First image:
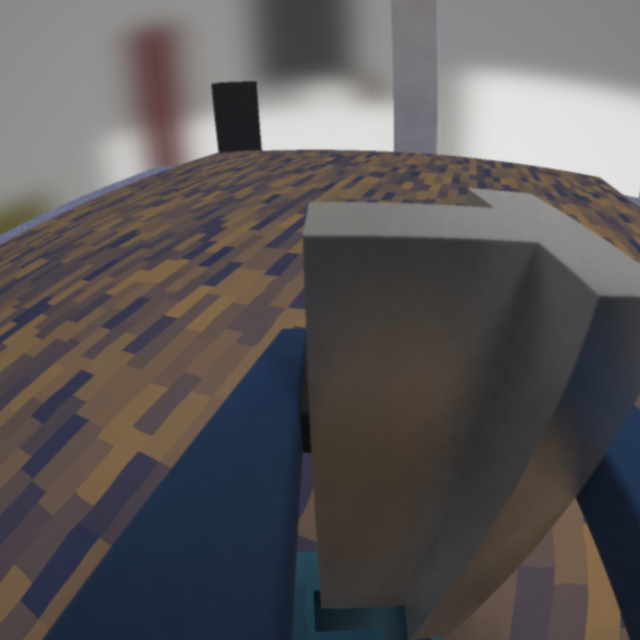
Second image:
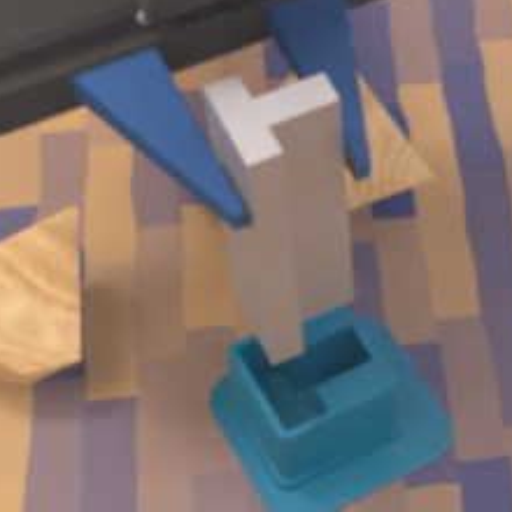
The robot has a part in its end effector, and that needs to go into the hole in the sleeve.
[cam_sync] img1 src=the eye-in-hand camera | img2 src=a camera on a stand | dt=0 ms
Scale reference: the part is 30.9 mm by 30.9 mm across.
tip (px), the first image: (381, 588)
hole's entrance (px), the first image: (369, 607)
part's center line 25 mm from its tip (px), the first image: (394, 550)
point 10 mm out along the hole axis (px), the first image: (370, 598)
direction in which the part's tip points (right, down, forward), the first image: [0.00, 0.87, 0.50]
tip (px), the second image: (300, 306)
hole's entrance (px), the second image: (312, 365)
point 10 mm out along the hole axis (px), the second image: (311, 346)
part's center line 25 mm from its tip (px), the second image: (294, 257)
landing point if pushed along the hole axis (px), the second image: (303, 362)
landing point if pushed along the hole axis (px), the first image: (375, 613)
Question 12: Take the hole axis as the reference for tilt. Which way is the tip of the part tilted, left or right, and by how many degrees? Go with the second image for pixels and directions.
Right, 1.7 degrees
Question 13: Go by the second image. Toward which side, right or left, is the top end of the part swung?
left
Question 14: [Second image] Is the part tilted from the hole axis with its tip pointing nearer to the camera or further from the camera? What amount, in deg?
1.8° further
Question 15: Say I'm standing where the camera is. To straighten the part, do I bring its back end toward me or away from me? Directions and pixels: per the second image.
Away
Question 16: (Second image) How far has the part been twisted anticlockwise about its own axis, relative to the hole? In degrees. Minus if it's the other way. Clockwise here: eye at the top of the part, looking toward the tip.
-3.1
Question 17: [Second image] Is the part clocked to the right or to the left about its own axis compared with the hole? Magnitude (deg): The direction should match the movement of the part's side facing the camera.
3.1° left
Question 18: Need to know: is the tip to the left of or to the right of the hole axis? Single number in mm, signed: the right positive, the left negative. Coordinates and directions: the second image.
-2.7
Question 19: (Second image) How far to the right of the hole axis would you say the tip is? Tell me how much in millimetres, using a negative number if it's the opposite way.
-2.7
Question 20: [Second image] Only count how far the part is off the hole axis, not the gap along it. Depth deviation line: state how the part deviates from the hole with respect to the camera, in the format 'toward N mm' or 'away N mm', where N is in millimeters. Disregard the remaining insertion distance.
away 1.6 mm
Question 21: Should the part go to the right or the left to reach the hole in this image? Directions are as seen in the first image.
The left
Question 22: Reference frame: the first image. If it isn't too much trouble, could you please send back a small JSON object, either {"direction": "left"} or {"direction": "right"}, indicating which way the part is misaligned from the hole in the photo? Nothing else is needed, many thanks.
{"direction": "right"}
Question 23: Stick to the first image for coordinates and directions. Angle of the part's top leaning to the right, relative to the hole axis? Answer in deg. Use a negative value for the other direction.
2.0
